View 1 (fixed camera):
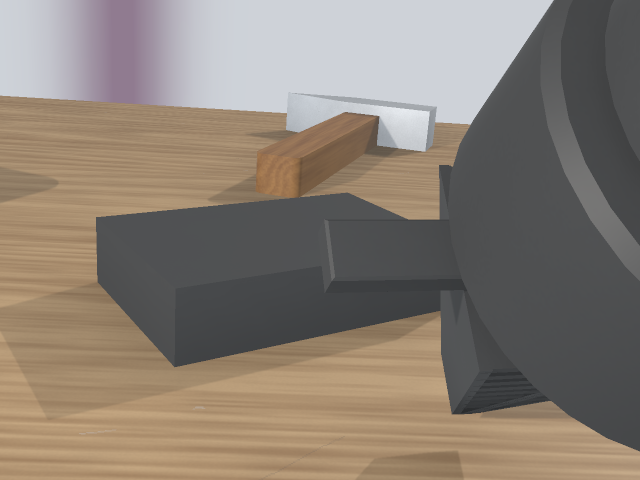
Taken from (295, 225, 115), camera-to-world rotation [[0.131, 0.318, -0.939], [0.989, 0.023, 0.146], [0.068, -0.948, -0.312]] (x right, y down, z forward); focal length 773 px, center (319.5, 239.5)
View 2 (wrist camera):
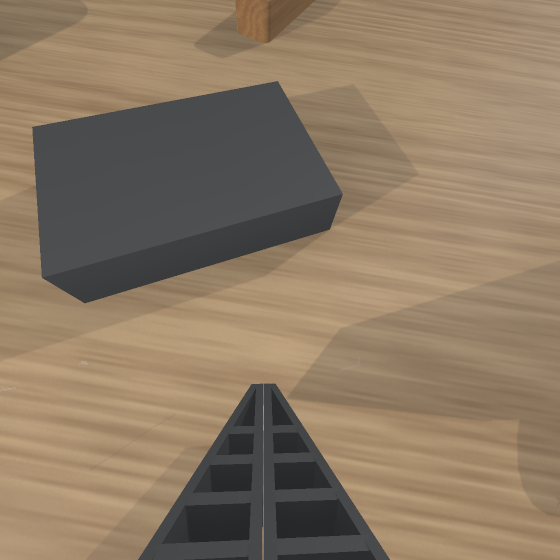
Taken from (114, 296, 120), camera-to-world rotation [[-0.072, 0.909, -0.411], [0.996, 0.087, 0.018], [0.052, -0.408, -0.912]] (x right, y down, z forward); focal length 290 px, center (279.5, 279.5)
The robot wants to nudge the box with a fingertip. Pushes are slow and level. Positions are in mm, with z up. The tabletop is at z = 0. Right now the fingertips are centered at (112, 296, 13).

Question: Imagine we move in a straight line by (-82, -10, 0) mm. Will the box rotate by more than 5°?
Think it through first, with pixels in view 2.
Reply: The push goes from (263, 403) to (258, 207).
In view 2, it goes mostly up.
The center of mass is at (190, 181).
The push's line passes right of the center of mass.
Pushing up, right of the center of mass, turns it counterclockwise.
Answer: Yes
